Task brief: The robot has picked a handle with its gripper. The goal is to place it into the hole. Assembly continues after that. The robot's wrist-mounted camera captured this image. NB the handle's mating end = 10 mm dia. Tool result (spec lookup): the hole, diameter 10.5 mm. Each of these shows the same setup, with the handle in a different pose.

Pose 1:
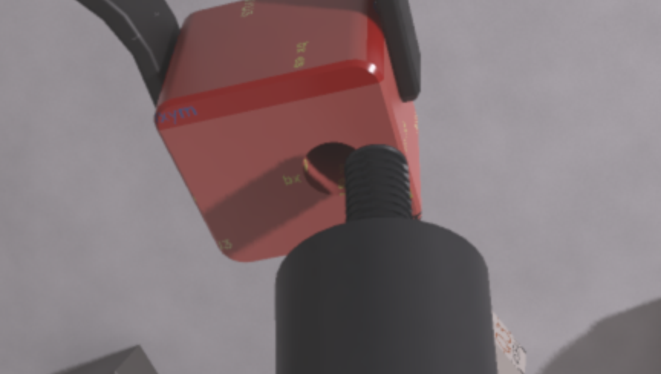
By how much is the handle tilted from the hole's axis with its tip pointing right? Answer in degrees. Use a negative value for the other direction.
-3

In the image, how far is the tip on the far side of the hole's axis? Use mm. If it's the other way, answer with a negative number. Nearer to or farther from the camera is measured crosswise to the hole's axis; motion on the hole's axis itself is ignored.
-6
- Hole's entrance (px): [335, 169]
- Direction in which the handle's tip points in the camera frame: [-0.06, -0.84, 0.55]

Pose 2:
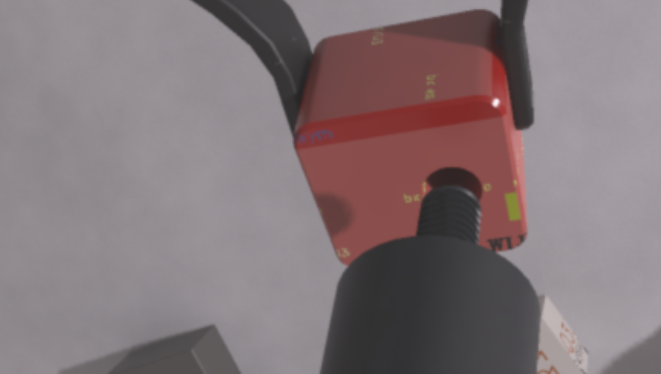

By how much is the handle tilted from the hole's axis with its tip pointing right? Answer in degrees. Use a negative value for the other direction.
4

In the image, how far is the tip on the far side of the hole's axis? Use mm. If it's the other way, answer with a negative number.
-7
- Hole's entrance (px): [452, 191]
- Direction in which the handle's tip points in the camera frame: [0.11, -0.74, 0.66]

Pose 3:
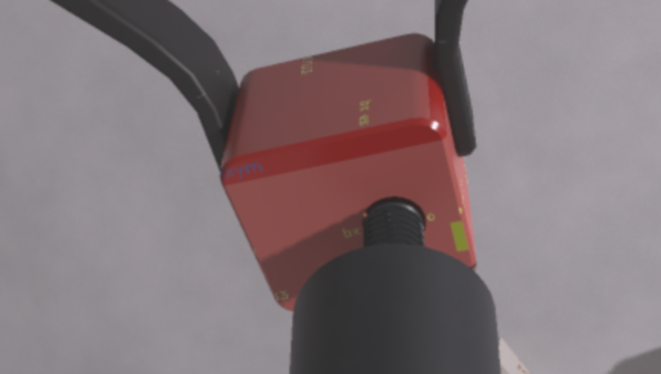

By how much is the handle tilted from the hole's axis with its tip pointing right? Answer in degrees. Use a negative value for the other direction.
0

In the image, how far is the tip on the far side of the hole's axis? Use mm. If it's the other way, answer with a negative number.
0
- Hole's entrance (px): [394, 222]
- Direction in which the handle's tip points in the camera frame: [-0.03, -0.70, 0.71]

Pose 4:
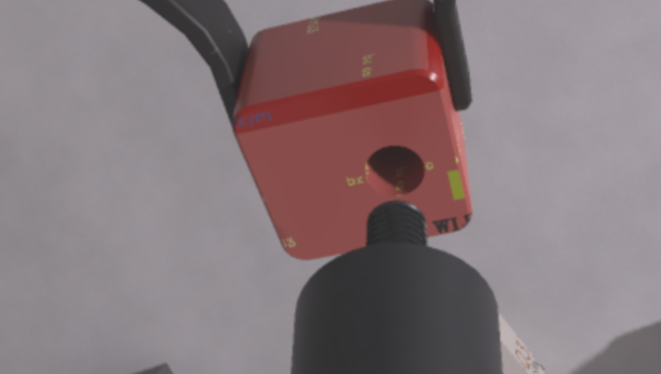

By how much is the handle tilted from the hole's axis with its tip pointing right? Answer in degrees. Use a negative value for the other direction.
0

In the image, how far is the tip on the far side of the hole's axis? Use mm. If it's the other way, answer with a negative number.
0
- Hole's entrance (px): [394, 171]
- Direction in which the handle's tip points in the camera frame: [-0.02, -0.71, 0.71]

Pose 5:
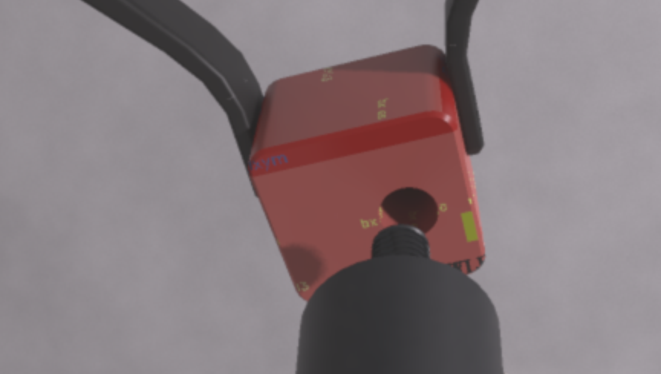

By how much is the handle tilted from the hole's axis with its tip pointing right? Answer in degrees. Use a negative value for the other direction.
1

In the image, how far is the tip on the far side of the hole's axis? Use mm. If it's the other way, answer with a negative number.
0
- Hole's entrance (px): [408, 213]
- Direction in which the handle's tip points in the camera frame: [-0.01, -0.65, 0.76]

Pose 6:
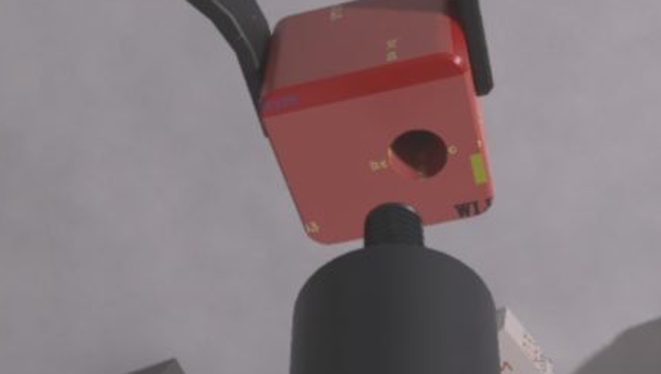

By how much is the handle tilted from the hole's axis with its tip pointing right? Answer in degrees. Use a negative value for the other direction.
0

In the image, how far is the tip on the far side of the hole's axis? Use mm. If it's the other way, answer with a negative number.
1
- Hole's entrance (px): [418, 155]
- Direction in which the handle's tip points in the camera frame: [-0.03, -0.70, 0.71]
